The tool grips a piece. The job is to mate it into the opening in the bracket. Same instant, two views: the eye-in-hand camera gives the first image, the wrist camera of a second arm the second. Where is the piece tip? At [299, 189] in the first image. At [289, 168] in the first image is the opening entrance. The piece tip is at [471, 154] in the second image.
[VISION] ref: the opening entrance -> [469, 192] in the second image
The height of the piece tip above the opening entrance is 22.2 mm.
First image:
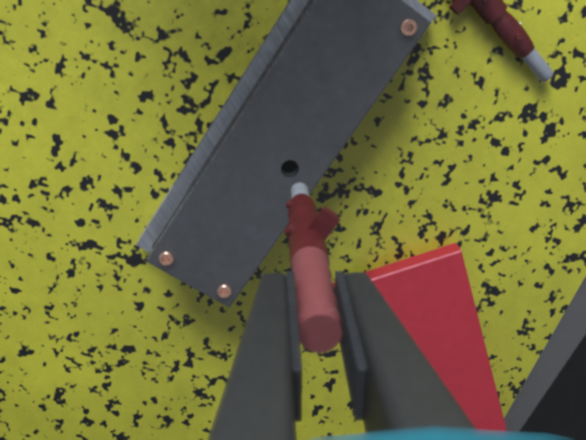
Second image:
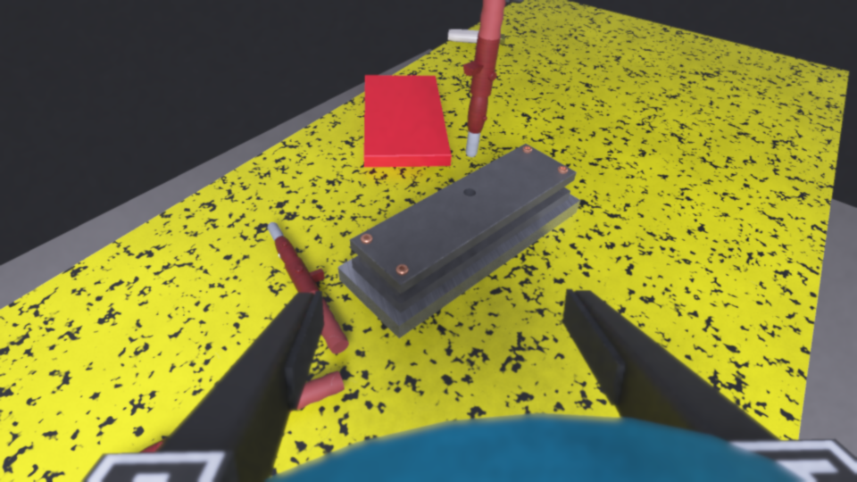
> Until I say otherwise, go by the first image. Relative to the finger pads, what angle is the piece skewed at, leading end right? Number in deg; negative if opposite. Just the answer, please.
0
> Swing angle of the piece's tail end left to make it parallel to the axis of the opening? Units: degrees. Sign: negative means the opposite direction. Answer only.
-1
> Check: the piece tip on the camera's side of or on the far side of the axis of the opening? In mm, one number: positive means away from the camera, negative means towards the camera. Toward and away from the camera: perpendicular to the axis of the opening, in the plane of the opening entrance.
0.9
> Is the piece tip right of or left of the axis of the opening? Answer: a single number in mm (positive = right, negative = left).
1.6
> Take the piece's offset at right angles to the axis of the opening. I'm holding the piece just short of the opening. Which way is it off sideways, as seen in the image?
Right.
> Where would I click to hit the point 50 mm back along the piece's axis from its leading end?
[308, 253]
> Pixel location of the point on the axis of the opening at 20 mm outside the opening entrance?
[293, 186]
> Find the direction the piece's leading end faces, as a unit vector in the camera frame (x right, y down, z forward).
[-0.03, -0.35, 0.94]
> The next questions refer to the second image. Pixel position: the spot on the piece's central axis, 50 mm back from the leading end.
[486, 51]
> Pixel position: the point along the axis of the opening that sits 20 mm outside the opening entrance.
[473, 159]
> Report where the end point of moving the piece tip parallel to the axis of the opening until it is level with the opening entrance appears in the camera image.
[466, 191]
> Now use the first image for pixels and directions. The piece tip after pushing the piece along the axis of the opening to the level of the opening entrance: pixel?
[294, 170]
